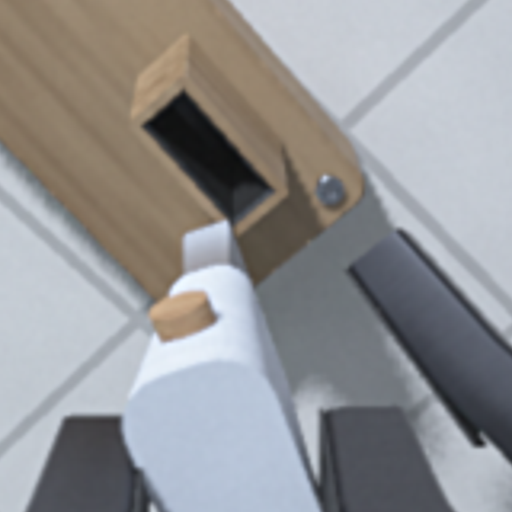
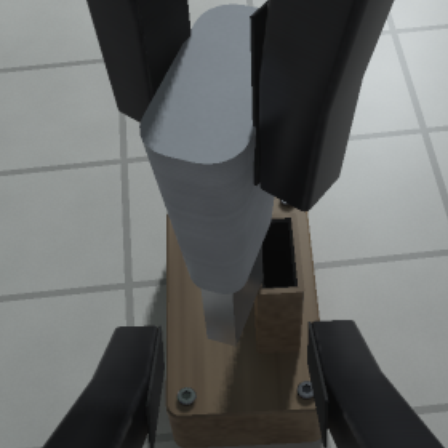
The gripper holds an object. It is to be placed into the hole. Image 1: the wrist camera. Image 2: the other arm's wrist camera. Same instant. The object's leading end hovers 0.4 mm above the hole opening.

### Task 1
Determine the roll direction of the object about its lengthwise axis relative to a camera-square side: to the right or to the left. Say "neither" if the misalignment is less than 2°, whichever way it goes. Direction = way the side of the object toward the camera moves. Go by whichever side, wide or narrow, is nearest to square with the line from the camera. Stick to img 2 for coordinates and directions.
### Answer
Left

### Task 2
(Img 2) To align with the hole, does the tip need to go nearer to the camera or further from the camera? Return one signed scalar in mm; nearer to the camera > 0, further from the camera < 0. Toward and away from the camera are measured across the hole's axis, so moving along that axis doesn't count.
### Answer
-17

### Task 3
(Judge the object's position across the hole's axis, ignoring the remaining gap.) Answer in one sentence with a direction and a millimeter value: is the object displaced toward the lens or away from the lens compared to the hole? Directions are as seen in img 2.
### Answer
It is displaced 17 mm toward the lens.

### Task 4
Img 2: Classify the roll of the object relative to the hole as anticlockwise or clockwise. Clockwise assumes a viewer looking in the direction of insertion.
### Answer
Clockwise

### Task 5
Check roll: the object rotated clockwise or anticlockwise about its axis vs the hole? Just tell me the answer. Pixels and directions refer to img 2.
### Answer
Clockwise

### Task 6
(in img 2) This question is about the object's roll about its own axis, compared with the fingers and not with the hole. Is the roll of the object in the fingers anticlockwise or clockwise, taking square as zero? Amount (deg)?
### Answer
Anticlockwise, 18°

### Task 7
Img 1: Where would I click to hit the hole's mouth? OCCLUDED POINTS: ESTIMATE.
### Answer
(209, 159)

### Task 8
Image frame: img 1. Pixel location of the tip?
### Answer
(227, 281)

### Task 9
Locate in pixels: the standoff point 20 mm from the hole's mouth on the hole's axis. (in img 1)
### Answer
(209, 201)

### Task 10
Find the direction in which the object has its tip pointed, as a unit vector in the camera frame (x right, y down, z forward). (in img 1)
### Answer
[-0.01, -0.45, 0.89]

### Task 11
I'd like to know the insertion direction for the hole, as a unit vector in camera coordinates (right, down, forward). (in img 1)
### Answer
[-0.01, -0.45, 0.90]

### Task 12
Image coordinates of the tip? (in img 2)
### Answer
(235, 310)

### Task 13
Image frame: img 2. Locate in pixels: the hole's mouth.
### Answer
(276, 252)

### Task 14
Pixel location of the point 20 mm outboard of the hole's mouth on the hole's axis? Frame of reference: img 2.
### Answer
(277, 197)

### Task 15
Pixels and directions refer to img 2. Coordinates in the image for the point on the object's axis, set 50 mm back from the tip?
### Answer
(226, 159)

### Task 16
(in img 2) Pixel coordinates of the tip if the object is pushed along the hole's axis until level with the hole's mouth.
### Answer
(235, 311)

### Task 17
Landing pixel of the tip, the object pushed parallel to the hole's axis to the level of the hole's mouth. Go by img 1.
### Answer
(227, 280)

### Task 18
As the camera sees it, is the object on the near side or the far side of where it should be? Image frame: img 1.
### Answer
the far side
